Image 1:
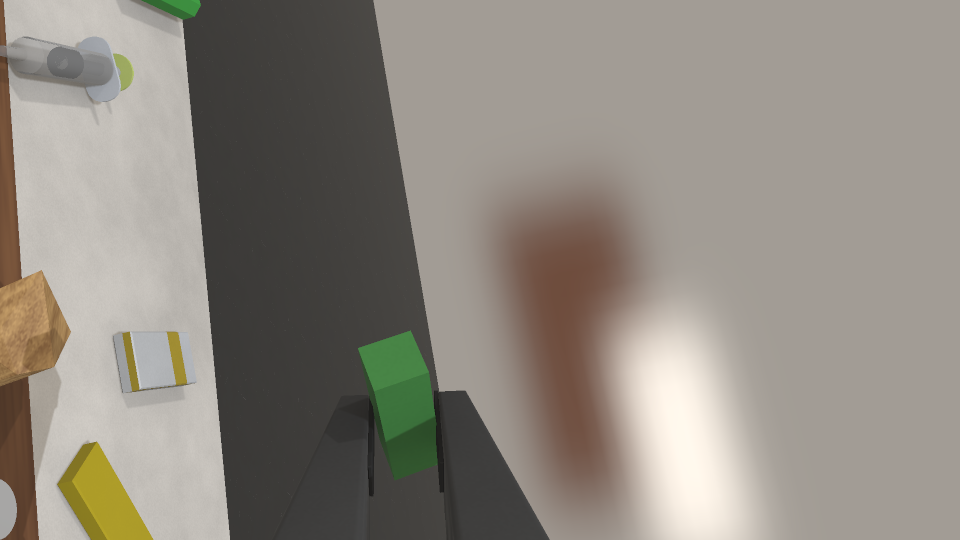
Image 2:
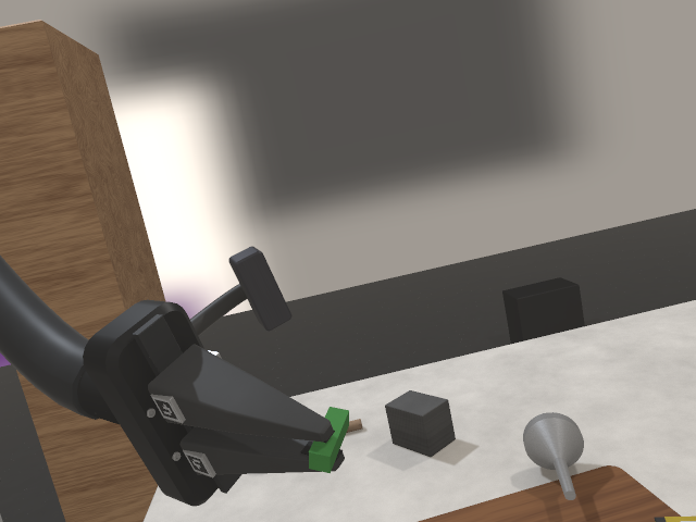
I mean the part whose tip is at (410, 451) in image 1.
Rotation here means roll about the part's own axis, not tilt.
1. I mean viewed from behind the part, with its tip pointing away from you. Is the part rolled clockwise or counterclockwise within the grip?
counterclockwise
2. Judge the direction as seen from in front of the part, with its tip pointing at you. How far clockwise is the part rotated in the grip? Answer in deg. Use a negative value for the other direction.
17
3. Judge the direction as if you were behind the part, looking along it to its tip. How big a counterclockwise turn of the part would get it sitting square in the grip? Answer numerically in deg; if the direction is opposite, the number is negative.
-17
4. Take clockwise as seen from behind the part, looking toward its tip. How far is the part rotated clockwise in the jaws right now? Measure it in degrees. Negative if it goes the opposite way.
-17
